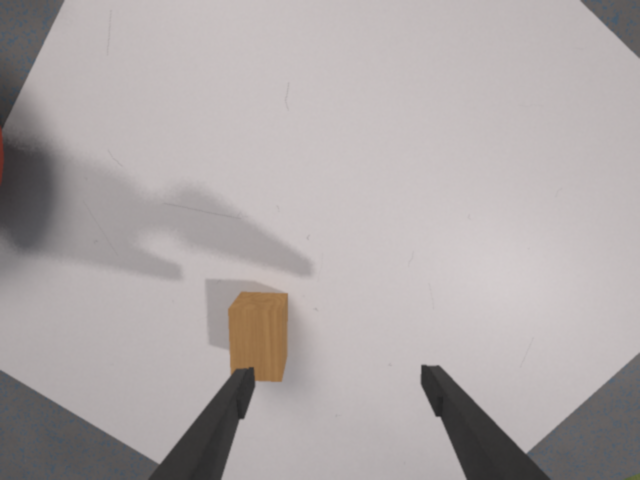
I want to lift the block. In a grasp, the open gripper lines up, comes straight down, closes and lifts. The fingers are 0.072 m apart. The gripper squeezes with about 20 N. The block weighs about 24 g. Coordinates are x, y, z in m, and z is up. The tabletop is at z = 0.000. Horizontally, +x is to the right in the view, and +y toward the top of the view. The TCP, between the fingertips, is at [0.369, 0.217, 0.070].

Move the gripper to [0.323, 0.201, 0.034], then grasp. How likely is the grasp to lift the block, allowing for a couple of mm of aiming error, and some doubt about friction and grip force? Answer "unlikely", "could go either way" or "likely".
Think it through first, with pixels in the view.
Open fingertips: [193, 357] and [318, 355]
Their height above the table: 0.034 m
Way in: clear.
Between the pads: nothing. They close 0.007 m short of it.
Answer: unlikely

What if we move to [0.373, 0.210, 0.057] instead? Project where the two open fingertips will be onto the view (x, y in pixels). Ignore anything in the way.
[270, 372] and [419, 369]

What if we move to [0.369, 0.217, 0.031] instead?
[271, 331] and [398, 328]

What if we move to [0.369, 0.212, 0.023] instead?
[274, 332] and [394, 330]

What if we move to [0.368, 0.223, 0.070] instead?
[253, 365] and [420, 363]
